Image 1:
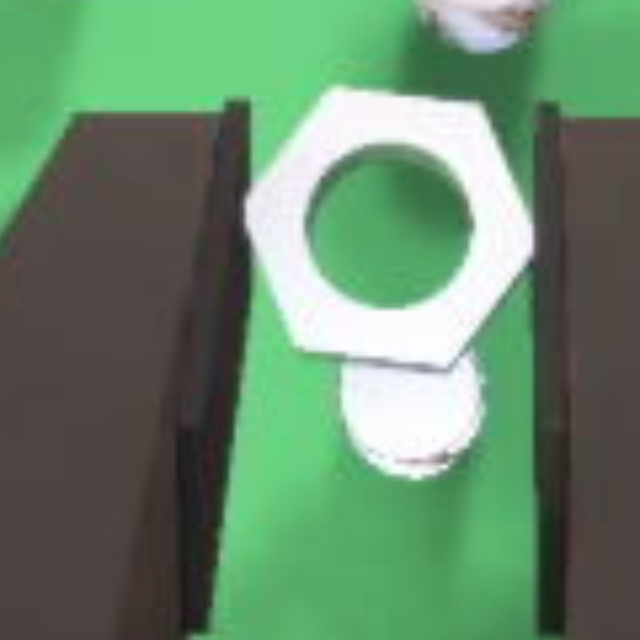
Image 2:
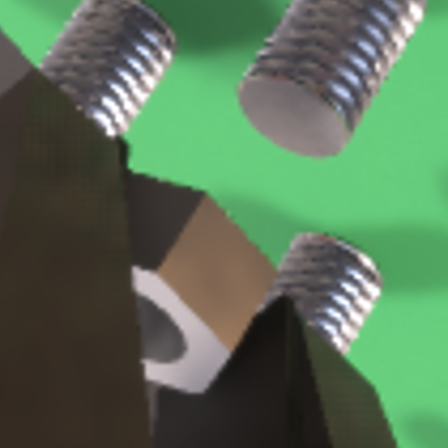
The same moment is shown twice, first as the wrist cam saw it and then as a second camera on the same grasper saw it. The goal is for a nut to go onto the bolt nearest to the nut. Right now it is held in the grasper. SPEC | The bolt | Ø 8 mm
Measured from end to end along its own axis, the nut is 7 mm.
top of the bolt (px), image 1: x=408, y=389
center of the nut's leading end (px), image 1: x=392, y=241
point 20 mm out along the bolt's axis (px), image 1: x=400, y=357
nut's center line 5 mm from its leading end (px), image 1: x=389, y=229
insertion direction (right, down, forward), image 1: [-0.02, 0.24, 0.97]
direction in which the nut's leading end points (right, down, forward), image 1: [-0.02, 0.24, 0.97]
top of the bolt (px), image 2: x=290, y=118
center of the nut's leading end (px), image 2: x=178, y=237
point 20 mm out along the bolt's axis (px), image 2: x=138, y=367
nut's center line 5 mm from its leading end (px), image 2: x=141, y=298
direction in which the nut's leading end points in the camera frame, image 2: [0.45, -0.70, 0.55]
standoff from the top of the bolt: 7.8 mm
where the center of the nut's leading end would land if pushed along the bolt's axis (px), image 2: x=235, y=147
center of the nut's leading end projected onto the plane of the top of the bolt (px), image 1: x=395, y=259

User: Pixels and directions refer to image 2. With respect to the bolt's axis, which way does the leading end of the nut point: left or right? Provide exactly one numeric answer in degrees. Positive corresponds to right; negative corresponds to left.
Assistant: 0.0

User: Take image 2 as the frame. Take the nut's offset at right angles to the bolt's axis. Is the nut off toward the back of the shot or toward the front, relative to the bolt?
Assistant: Toward the back

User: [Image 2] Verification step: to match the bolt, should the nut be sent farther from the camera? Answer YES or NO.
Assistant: NO
